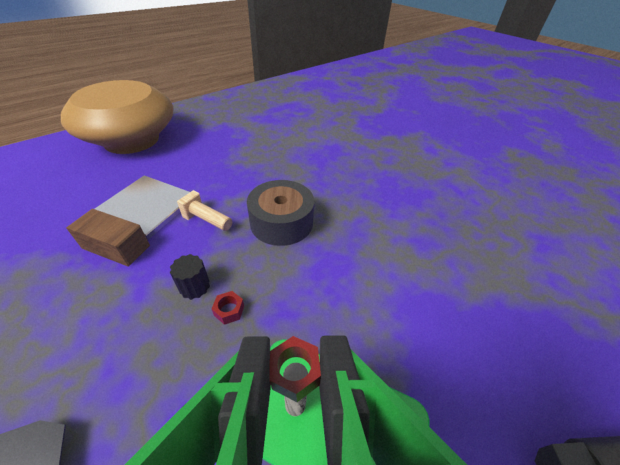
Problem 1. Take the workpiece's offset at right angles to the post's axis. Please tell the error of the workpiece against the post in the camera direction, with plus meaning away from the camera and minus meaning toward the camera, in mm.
-3.4 mm
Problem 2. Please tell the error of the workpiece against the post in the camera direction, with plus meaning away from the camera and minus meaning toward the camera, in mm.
-3.4 mm
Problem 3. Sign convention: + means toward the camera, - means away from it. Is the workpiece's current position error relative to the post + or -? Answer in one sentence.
The error is +.
